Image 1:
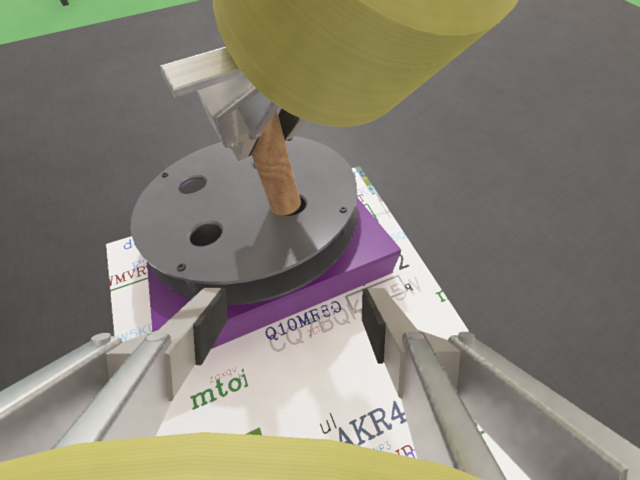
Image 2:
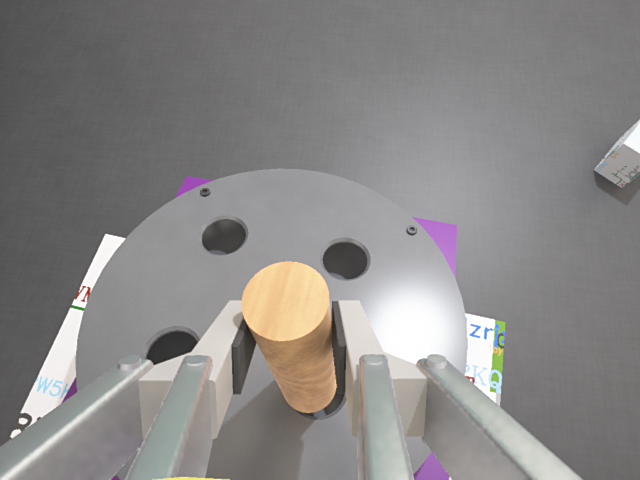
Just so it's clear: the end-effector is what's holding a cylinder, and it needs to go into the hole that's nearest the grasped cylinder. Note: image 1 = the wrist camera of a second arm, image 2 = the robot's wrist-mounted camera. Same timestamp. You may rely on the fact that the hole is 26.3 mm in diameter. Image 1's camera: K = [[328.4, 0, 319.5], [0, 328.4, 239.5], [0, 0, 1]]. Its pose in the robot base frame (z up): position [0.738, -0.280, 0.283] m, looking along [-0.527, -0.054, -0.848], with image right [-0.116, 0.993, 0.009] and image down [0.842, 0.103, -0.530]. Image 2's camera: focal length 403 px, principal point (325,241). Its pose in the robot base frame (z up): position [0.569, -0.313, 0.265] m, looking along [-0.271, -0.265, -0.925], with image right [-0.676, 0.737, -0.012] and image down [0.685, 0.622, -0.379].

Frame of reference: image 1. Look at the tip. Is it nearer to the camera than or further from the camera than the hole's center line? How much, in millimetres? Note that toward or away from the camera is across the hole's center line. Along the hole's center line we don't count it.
Nearer, 0.8 mm

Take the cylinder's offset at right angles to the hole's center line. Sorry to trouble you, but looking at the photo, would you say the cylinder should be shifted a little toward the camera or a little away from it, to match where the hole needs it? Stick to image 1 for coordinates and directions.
away

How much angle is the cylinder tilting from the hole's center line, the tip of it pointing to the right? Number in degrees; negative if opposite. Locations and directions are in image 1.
4

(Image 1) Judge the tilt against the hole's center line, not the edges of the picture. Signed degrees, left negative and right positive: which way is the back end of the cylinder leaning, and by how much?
-4°

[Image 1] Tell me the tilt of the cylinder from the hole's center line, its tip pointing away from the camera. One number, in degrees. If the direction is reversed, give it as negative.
1

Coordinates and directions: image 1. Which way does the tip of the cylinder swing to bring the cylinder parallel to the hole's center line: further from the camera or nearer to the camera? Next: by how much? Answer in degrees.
Nearer, 1°

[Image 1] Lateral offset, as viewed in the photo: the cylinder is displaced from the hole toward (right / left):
Left

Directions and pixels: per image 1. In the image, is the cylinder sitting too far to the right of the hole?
No
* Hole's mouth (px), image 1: (290,204)
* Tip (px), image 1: (285,204)
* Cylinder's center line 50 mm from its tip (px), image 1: (270,155)
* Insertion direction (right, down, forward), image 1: [0.08, 0.68, 0.73]
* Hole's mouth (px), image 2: (317,386)
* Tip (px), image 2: (309,383)
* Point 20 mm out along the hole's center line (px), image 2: (318,374)
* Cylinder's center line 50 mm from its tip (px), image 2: (298,346)
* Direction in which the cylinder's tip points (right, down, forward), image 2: [0.05, 0.57, 0.82]
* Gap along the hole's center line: 1.2 mm
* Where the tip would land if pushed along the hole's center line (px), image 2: (309,384)
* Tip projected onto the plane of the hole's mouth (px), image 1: (285,205)
